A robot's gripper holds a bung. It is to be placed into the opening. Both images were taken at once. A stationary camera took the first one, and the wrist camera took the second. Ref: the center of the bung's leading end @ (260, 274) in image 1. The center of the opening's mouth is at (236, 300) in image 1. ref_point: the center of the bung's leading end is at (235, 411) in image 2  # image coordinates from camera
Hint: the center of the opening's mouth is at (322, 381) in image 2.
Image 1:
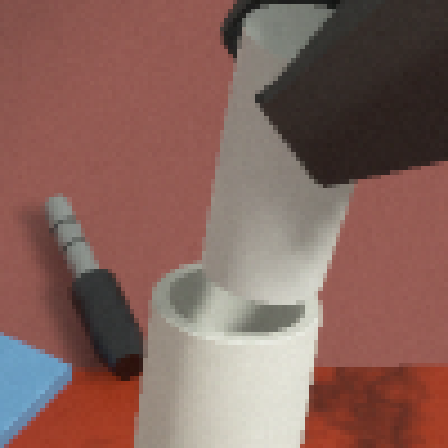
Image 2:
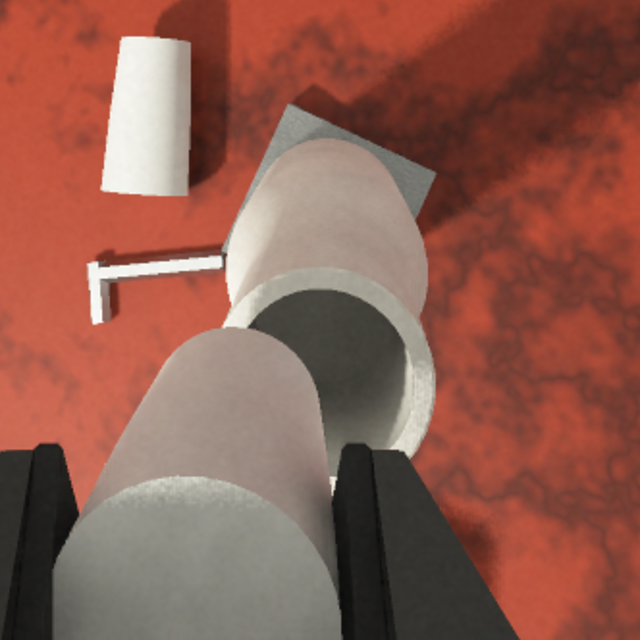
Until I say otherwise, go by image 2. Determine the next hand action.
Tilt the bung's back end 5° toward the viewer, pivoting on its tip. Shift the bung 9.1 mm to the right and 2.3 mm toward the viewer. Then push it straight in.
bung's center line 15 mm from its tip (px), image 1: (282, 185)
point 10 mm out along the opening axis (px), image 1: (244, 243)
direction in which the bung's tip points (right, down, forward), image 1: [-0.13, 0.81, 0.57]
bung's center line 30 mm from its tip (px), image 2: (205, 559)
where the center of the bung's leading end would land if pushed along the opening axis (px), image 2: (242, 386)
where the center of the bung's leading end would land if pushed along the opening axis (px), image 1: (252, 330)
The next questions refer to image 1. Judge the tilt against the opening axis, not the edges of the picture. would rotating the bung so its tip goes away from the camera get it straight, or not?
yes
